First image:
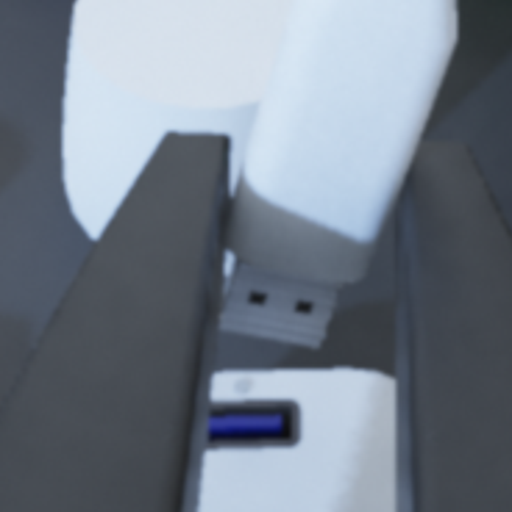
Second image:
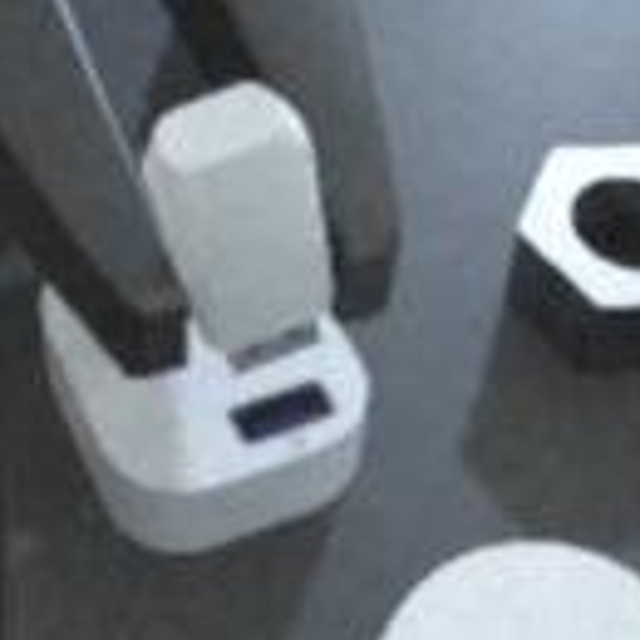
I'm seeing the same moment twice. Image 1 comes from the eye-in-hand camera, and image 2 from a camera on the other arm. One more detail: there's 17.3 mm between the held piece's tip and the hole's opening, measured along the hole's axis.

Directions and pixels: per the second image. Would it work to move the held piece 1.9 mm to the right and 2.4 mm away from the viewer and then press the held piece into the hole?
Not yet. Swing the held piece's top 7° to the right and 14° away from the viewer, pivoting on its tip. Twist it 4° anticlockwise, as seen from its top. Then make that move, and slide it straight in.
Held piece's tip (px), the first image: (268, 326)
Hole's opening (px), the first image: (241, 424)
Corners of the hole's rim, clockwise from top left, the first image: (190, 408), (292, 405), (292, 440), (189, 443)
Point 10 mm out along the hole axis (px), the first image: (242, 374)
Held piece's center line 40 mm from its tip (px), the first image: (366, 41)
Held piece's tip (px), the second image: (272, 345)
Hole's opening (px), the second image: (282, 412)
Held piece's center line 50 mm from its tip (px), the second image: (218, 127)
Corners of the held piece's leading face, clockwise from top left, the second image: (221, 348), (309, 313), (323, 342), (234, 378)
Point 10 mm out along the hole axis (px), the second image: (285, 367)
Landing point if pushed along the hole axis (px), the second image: (267, 425)
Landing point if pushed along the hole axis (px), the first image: (264, 414)
